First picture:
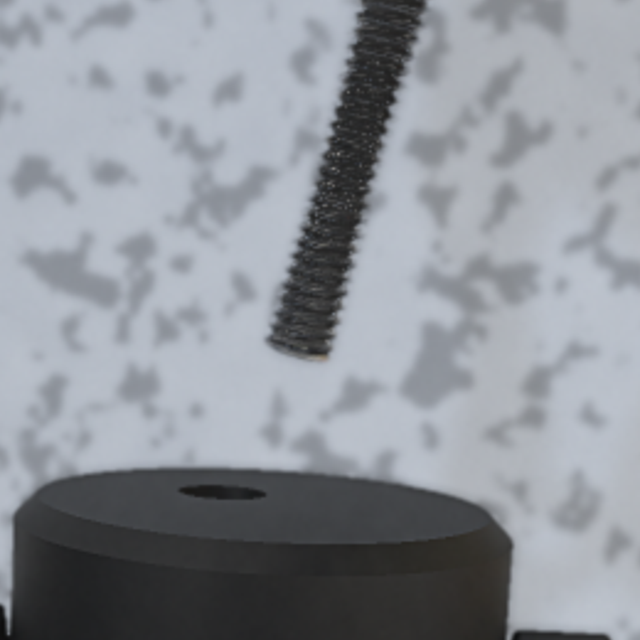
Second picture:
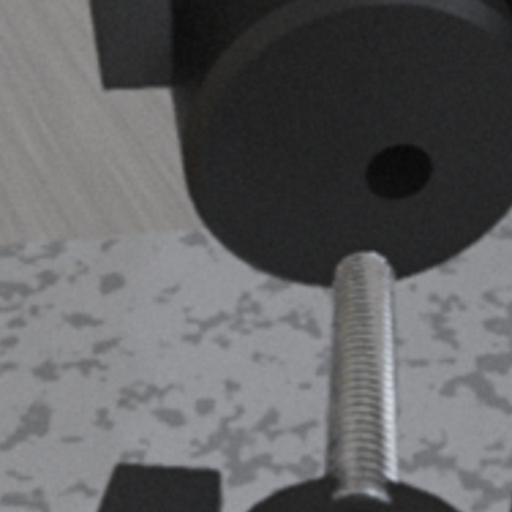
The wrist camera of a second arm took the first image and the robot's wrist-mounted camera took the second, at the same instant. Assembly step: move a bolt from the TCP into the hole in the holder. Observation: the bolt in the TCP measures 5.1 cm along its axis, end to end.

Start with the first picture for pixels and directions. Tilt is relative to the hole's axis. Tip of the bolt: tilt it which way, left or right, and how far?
12.3° to the right

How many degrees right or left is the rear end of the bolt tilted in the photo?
12.3° right.

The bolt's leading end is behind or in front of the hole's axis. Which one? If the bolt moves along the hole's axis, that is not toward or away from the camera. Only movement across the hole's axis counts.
Behind

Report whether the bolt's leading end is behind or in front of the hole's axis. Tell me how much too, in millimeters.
Behind, 4.3 mm

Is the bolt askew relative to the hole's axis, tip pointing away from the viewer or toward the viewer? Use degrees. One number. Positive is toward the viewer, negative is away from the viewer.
-7.6

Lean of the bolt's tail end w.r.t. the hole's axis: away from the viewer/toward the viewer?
Toward

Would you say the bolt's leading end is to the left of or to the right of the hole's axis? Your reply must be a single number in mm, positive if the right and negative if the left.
5.3

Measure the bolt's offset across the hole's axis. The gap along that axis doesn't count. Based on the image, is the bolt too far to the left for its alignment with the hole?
No
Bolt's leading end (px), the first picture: (296, 352)
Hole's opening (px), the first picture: (222, 492)
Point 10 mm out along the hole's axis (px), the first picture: (228, 364)
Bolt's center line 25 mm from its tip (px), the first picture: (384, 39)
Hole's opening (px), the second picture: (399, 172)
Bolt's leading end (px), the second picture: (364, 276)
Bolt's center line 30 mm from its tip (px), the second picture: (360, 479)
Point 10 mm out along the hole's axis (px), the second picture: (420, 233)
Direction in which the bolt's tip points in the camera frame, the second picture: [0.03, -0.53, 0.85]
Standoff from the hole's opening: 11.0 mm
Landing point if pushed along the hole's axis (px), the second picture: (344, 208)
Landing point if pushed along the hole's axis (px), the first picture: (289, 487)

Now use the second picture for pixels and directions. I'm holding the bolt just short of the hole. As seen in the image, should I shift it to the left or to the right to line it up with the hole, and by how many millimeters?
To the right, 6.5 mm
